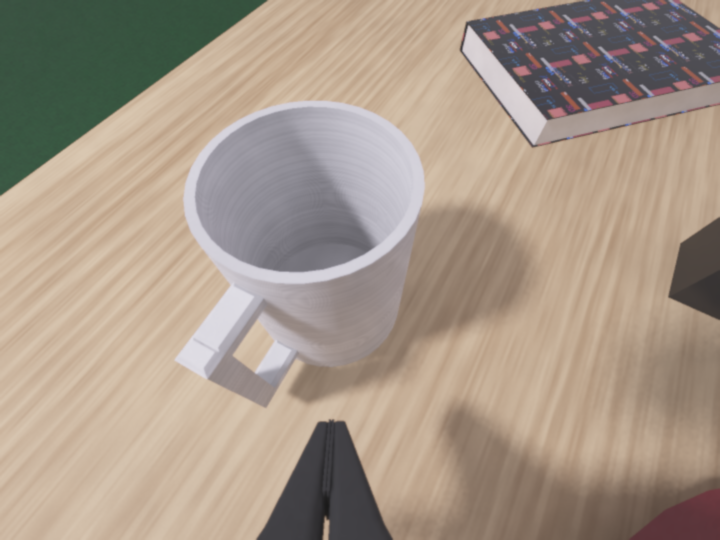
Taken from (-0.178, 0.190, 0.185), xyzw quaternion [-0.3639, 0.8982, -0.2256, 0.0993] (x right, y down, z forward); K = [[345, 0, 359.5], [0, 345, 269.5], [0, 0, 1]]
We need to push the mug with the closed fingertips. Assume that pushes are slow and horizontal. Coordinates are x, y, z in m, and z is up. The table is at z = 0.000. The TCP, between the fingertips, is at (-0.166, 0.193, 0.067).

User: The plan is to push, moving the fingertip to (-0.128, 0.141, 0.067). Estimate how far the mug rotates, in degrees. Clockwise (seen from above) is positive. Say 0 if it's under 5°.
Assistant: -24

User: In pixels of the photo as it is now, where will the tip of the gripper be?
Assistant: (362, 257)
